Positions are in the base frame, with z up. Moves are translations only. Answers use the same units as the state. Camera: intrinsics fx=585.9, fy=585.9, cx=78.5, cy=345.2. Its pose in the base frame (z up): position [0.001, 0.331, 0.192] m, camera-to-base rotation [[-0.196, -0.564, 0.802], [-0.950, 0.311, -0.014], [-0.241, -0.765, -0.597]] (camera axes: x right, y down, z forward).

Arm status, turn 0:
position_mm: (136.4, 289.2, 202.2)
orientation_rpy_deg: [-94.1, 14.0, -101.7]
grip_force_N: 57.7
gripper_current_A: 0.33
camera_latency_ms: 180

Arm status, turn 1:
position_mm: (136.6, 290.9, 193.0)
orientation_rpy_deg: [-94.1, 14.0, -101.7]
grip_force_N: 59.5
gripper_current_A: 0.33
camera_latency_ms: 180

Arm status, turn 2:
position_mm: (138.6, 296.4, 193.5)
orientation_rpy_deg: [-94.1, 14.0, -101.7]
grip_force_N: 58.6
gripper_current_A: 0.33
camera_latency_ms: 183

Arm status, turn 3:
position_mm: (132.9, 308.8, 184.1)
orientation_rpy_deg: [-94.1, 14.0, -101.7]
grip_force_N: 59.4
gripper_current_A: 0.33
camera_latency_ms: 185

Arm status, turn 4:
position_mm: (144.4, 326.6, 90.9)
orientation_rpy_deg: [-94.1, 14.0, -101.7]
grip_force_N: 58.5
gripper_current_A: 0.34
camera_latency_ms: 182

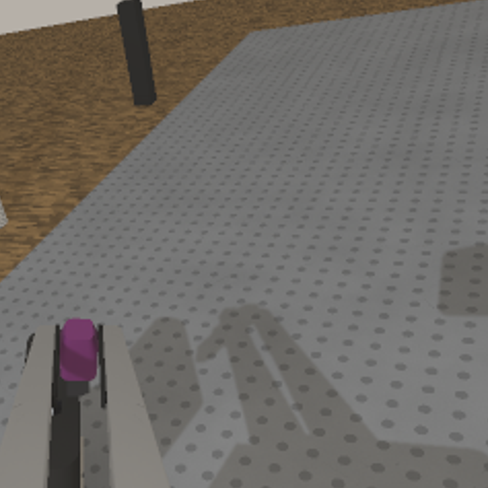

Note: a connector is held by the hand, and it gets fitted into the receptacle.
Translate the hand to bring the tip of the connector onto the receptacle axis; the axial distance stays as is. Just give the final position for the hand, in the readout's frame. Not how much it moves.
(141.7, 336.5, 93.2)

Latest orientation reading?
[-94.1, 14.0, -101.7]

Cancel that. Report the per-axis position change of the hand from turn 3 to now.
(11.5, 17.8, -93.2)
